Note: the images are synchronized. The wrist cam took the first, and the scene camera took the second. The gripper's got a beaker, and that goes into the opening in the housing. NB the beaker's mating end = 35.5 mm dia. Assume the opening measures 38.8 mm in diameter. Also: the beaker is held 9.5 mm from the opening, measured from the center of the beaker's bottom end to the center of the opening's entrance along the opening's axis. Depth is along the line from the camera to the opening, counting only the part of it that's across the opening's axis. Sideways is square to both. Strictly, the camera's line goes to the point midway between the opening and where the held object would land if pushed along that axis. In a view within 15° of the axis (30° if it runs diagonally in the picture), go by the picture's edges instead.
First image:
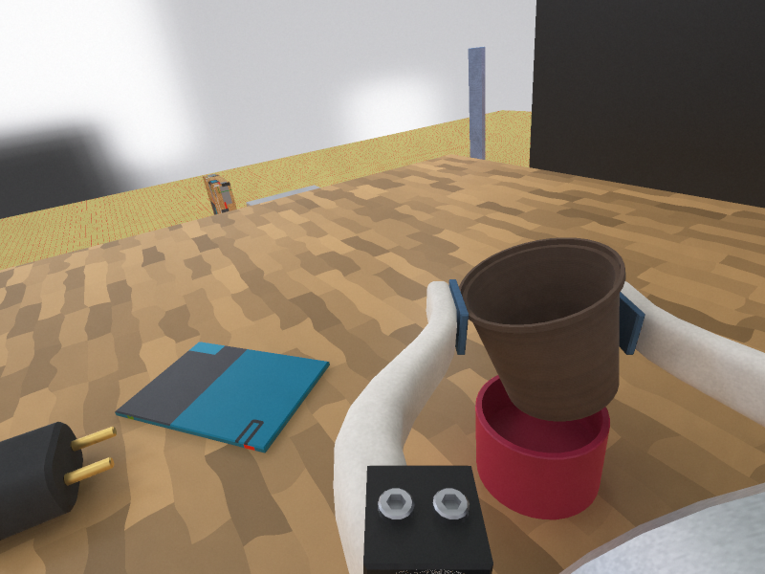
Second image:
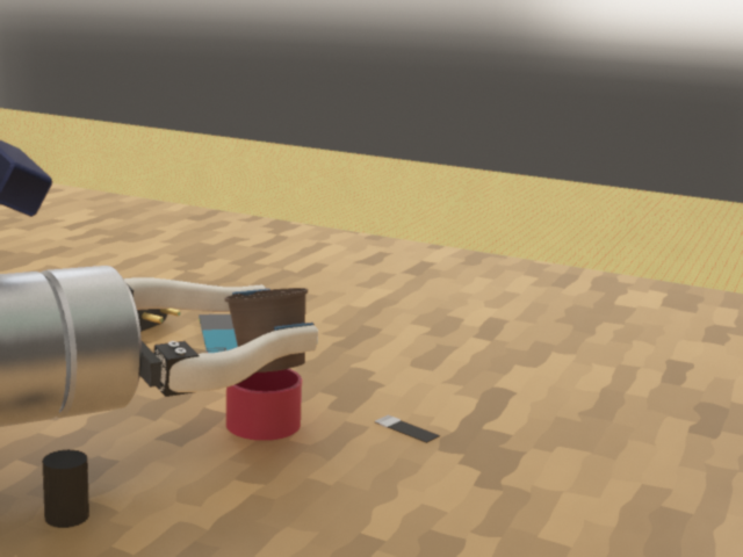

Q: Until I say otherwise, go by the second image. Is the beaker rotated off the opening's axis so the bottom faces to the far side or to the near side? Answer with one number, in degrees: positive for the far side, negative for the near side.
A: -13

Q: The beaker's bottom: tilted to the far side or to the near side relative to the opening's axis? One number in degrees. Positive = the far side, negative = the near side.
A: -13

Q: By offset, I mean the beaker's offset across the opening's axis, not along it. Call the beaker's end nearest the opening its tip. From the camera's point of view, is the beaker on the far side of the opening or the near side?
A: The near side

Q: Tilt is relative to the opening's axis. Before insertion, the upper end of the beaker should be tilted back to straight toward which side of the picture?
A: Right

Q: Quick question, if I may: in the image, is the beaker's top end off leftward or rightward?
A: It is off 7° leftward.

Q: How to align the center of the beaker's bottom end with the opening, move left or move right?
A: Left

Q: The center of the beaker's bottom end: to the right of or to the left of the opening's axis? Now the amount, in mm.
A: Right, 5 mm
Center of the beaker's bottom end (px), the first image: [559, 379]
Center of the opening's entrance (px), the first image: [539, 407]
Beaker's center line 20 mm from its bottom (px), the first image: [548, 333]
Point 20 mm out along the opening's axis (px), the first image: [543, 360]
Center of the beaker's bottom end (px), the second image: [273, 365]
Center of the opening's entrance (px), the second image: [264, 378]
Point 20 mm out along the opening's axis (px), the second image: [265, 345]
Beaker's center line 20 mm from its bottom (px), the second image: [270, 330]
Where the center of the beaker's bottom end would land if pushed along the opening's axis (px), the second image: [273, 381]
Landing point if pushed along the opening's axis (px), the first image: [557, 401]

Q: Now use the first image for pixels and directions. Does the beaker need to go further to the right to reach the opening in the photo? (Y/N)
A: N

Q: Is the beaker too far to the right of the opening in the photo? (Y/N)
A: Y

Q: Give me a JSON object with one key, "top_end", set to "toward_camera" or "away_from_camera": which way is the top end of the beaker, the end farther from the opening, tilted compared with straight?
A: {"top_end": "toward_camera"}

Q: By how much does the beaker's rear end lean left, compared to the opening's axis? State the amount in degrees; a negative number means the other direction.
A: 13

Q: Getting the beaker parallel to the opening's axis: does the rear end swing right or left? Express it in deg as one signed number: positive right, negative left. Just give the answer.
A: 13
